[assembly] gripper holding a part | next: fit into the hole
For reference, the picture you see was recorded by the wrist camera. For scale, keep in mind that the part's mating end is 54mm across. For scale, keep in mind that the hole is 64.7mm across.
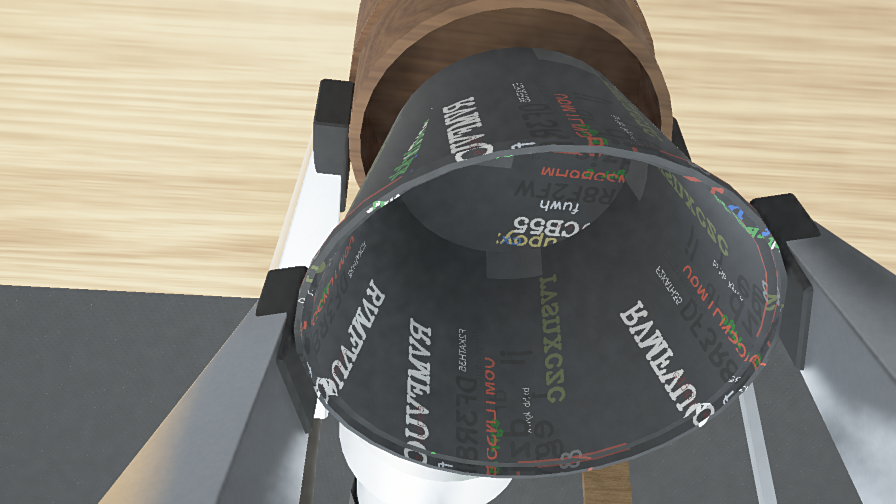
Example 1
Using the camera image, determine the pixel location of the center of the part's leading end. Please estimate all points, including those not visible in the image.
(511, 160)
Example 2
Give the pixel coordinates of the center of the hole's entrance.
(510, 150)
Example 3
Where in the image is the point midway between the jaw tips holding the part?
(527, 269)
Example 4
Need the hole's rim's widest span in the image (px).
302
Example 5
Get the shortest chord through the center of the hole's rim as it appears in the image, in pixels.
249
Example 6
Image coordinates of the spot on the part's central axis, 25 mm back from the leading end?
(522, 235)
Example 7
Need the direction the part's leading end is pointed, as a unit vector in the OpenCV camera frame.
[-0.03, -0.67, 0.74]
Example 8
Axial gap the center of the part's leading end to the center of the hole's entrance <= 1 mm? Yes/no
Yes
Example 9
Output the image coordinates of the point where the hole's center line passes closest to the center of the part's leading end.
(510, 150)
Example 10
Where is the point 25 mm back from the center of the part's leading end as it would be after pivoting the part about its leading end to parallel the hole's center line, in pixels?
(522, 236)
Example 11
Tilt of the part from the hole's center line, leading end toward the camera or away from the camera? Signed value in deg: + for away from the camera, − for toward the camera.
+0.1
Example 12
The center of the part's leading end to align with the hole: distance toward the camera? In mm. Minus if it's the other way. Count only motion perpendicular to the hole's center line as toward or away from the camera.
+3
